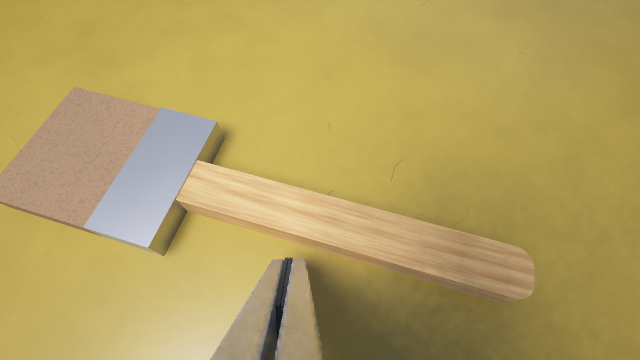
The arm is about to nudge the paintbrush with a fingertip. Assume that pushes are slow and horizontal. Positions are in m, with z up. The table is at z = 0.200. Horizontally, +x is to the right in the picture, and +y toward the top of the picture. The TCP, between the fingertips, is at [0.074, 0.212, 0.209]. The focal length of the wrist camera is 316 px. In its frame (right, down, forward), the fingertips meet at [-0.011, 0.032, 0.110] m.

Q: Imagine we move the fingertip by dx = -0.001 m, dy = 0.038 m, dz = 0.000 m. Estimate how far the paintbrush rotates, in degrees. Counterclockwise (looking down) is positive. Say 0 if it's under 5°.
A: 17
